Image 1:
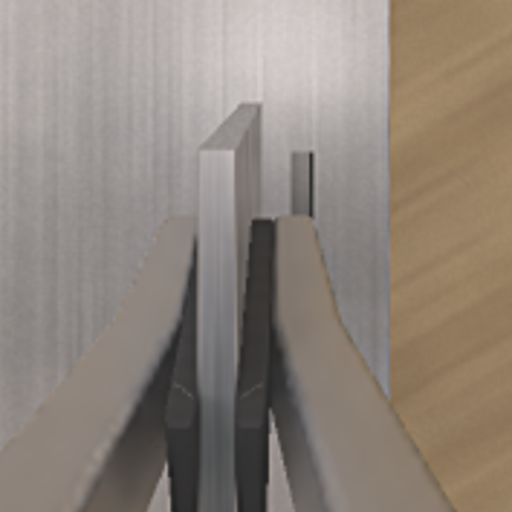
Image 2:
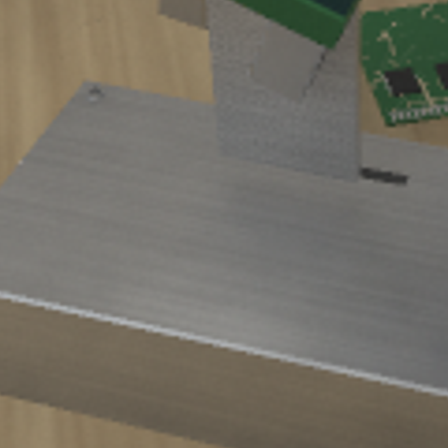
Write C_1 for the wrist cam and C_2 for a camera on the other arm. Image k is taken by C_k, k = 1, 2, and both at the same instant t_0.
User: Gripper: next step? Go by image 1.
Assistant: Shift the gripped plate 7.4 mm right and 8.0 mm down in the image. Then push it straight in.
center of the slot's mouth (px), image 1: (302, 252)
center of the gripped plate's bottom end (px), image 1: (251, 206)
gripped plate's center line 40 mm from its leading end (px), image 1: (228, 302)
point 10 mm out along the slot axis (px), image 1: (303, 272)
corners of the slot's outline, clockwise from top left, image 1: (291, 151), (313, 151), (313, 353), (291, 353)
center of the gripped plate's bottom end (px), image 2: (289, 165)
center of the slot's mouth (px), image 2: (337, 167)
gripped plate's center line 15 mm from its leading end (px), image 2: (287, 108)
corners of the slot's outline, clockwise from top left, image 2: (272, 149), (408, 176), (404, 186), (267, 159)
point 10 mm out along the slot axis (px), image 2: (337, 131)
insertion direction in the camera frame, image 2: [-0.04, 0.82, 0.57]
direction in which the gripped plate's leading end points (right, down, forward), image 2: [-0.04, 0.82, 0.57]
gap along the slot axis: 4.8 mm
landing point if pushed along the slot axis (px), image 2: (290, 183)
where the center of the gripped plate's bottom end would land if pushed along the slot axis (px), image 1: (252, 199)
